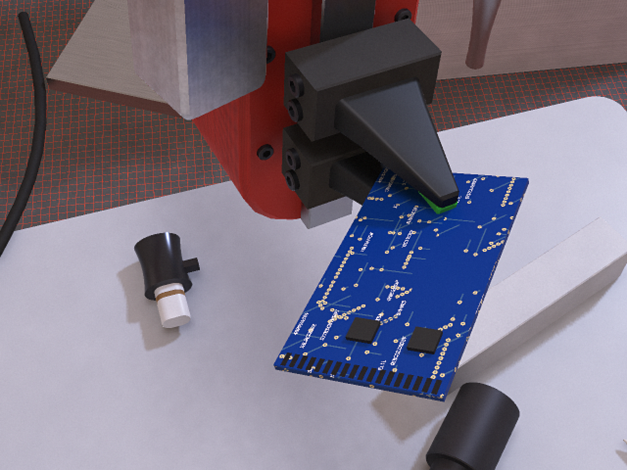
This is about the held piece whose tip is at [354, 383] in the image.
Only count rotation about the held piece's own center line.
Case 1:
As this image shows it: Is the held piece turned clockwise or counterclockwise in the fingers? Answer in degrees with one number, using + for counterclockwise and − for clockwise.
+18
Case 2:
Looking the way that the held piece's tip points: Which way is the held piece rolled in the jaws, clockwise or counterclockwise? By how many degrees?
clockwise, 18 degrees
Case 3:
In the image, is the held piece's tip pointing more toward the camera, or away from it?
toward
